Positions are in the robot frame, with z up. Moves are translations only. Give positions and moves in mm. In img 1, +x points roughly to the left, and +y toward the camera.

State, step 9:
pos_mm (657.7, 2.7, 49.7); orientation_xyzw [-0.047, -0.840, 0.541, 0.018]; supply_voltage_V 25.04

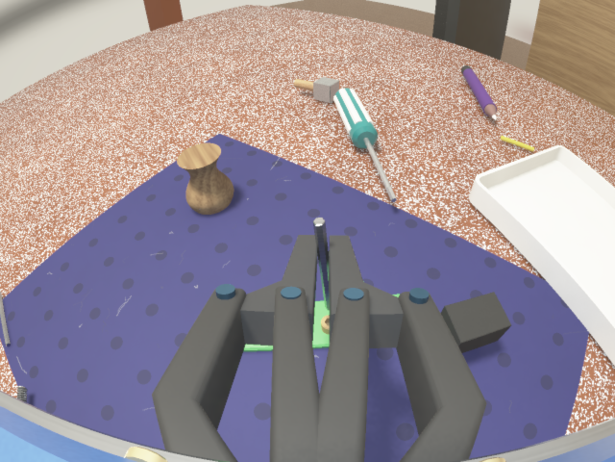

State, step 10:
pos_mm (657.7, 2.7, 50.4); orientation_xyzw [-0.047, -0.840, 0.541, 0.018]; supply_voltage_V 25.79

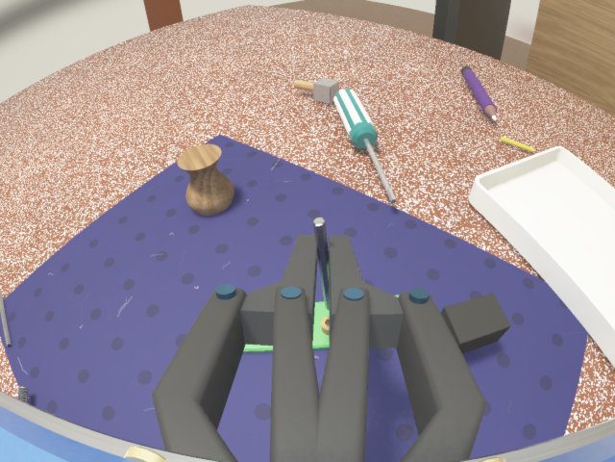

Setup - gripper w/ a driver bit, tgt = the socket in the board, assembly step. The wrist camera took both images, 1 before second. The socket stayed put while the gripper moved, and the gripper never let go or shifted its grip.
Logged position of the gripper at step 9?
(657.7, 2.7, 49.7)
